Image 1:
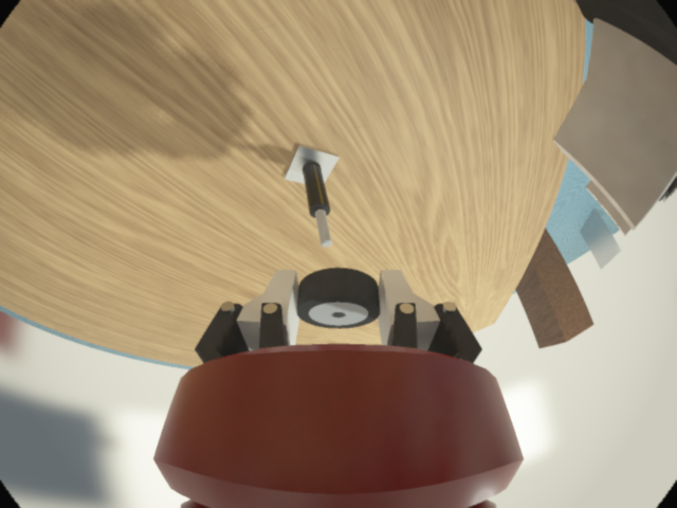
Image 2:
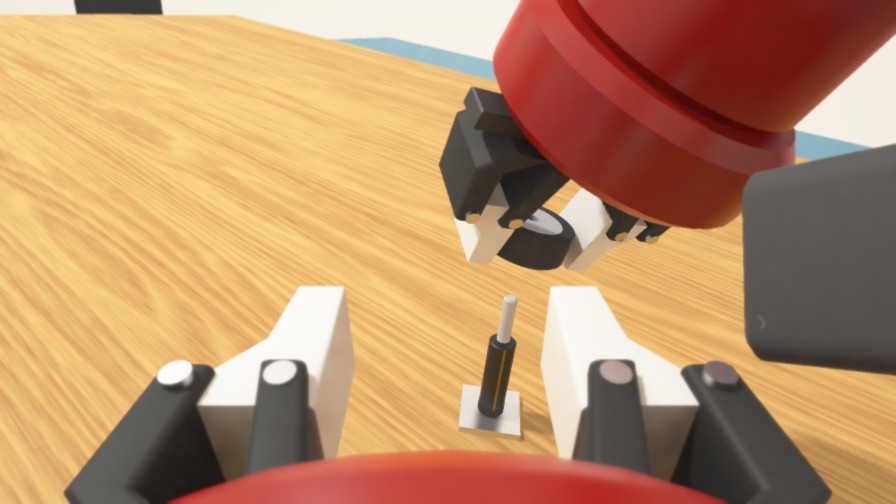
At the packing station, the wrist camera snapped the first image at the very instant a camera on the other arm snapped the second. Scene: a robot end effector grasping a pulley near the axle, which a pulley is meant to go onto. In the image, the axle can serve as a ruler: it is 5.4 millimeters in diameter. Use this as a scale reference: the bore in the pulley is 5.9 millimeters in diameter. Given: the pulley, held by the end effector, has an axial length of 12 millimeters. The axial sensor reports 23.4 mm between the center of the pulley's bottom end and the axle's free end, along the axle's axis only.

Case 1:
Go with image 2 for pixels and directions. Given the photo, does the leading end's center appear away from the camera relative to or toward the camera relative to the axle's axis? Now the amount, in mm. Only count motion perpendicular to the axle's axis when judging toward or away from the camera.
toward, 1.3 mm
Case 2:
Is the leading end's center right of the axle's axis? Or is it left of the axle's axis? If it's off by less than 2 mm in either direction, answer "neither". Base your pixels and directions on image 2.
neither
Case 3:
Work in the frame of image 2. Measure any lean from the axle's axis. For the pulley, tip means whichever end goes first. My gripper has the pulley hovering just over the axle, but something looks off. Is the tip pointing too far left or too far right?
Too far left.
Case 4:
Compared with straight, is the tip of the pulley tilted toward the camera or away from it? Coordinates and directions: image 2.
The tip is tilted 3° toward the camera.
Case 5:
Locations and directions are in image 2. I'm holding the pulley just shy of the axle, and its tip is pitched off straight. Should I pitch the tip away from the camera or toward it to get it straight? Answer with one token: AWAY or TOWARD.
AWAY
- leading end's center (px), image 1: [338, 288]
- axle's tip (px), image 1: [326, 244]
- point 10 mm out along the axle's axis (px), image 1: [330, 262]
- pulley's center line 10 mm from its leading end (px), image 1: [338, 309]
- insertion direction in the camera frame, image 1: [-0.19, -0.83, 0.53]
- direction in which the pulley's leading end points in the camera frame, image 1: [0.00, -0.80, 0.59]
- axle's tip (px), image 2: [511, 297]
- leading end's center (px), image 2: [519, 246]
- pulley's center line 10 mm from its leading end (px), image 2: [529, 223]
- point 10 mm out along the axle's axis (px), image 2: [515, 276]
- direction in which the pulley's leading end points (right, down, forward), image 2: [-0.30, 0.84, 0.45]
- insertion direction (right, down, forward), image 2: [-0.10, 0.87, 0.47]
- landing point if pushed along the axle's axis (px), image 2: [509, 299]
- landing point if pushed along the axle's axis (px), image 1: [328, 243]
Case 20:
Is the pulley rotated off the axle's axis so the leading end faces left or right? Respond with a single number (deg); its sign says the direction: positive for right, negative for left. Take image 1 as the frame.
11
